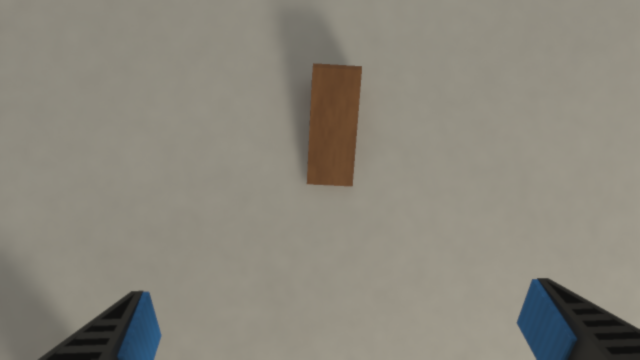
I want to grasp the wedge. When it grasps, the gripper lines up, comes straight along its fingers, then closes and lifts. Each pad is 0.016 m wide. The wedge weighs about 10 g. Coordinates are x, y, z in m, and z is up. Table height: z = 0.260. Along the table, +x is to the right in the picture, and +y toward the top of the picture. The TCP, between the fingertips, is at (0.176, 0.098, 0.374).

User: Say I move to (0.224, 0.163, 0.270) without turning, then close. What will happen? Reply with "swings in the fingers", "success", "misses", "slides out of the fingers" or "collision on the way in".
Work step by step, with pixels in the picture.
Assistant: Open fingertips: (325, 128) and (507, 125)
Their height above the table: 0.010 m
Way in: a finger hits the wedge at (325, 146).
Answer: collision on the way in
